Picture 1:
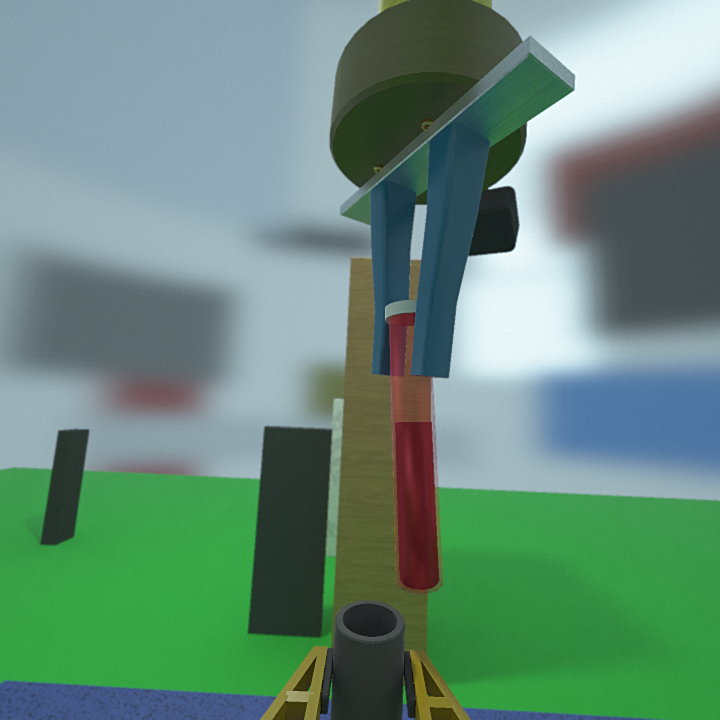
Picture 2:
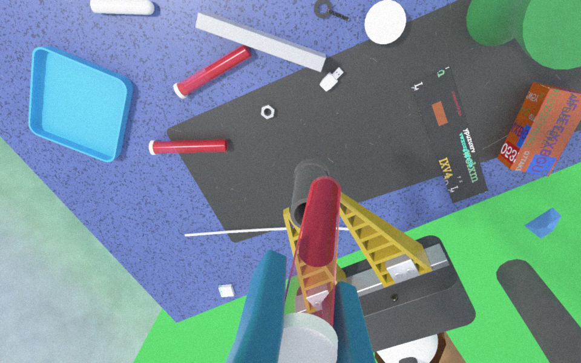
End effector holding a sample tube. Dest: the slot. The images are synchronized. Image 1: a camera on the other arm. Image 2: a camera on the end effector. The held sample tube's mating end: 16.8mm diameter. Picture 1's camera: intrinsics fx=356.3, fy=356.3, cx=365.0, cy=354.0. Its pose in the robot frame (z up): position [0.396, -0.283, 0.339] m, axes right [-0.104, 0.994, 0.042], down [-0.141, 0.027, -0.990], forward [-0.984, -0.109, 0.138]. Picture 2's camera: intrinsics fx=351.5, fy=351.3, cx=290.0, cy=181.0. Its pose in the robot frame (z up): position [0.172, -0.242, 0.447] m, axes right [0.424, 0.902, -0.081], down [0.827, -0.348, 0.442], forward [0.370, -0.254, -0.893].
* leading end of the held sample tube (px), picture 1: [419, 584]
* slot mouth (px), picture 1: [369, 618]
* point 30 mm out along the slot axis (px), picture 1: [373, 521]
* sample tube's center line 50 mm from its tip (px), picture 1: [414, 441]
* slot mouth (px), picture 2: [309, 215]
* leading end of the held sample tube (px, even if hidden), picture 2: [325, 189]
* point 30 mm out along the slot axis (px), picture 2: [307, 246]
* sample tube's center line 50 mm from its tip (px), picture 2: [317, 242]
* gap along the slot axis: 5.2 mm
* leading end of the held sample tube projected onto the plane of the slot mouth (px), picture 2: [325, 184]
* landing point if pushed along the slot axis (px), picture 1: [419, 599]
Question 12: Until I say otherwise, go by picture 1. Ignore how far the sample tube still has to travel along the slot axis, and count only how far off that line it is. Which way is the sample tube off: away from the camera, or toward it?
away
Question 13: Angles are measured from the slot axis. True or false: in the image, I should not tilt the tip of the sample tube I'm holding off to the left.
False
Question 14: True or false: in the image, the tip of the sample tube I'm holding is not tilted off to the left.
True
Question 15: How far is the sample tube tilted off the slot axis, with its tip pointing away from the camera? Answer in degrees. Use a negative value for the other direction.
-3
